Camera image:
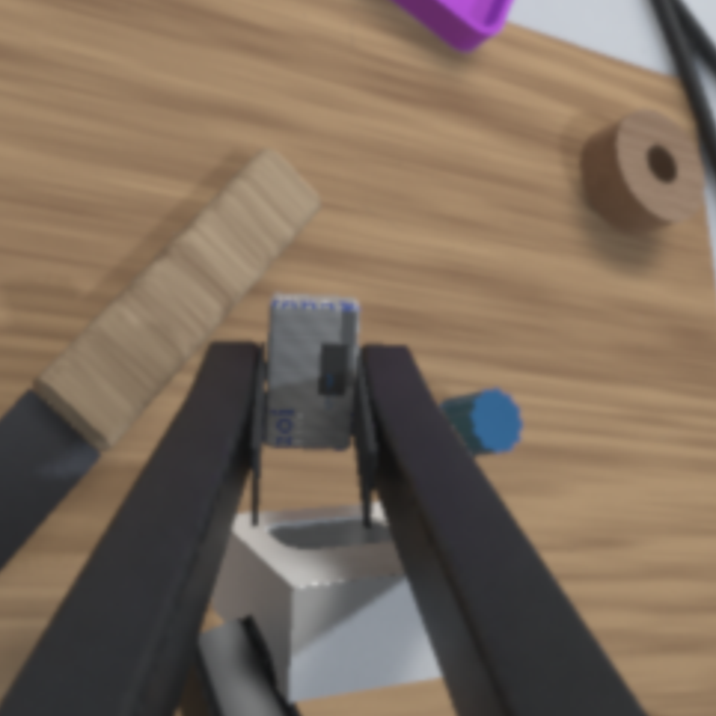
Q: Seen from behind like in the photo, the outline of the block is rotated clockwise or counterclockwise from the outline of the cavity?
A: clockwise
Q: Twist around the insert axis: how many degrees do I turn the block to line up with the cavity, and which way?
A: 22°, counterclockwise
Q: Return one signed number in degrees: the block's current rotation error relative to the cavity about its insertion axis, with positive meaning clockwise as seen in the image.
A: 22
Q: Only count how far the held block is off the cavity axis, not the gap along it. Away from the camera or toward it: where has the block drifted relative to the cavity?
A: Away from it
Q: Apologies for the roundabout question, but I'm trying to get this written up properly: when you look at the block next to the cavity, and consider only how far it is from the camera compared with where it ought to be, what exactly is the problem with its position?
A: It's too far from the camera
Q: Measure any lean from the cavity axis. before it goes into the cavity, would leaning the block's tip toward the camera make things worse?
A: no
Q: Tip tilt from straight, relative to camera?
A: 9° away from the camera.
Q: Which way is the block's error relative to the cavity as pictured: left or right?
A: Left
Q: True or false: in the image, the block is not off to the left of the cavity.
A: False
